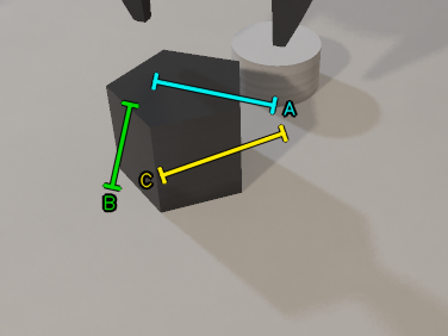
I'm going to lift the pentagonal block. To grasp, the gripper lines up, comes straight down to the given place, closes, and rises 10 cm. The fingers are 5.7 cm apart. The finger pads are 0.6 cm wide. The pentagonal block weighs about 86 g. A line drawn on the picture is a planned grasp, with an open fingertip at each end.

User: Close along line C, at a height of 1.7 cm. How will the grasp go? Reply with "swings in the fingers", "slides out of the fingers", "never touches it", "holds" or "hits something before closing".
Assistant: hits something before closing
